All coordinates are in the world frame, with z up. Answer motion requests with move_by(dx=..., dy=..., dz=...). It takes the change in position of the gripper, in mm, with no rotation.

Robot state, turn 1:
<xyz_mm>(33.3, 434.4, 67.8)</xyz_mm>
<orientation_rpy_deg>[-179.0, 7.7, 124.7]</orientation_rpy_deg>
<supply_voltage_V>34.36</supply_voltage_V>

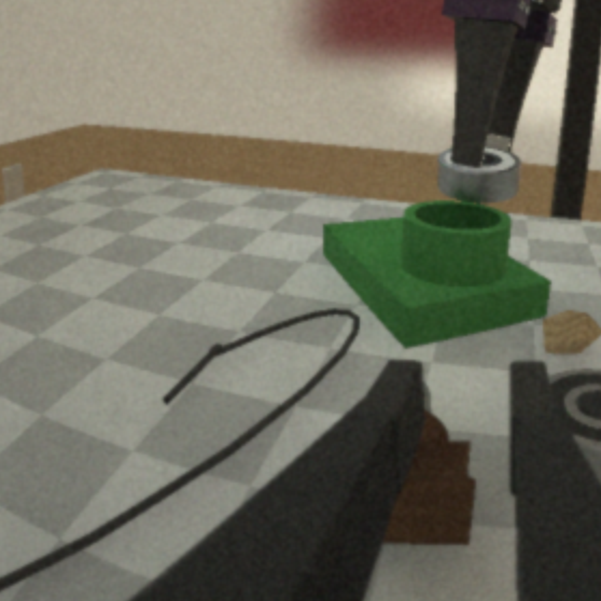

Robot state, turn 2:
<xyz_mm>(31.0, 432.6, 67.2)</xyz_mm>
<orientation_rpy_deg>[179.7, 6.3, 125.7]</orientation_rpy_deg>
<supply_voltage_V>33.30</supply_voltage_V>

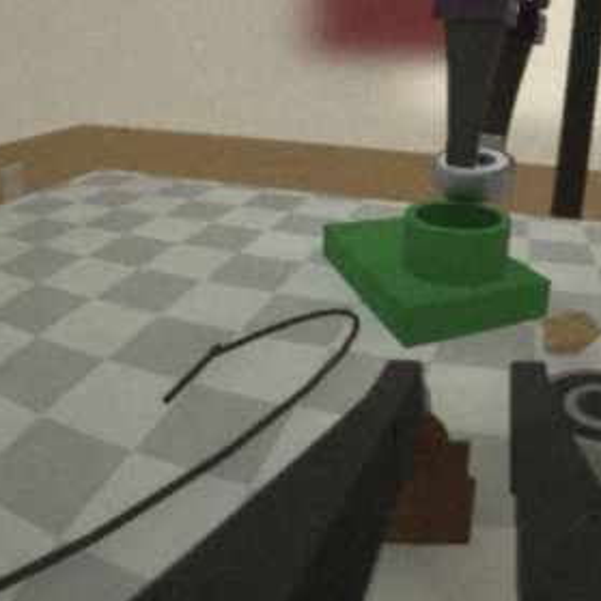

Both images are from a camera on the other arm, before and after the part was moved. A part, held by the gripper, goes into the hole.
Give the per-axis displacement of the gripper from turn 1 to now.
(-2.3, -1.8, -0.6)
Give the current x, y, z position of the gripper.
(31.0, 432.6, 67.2)
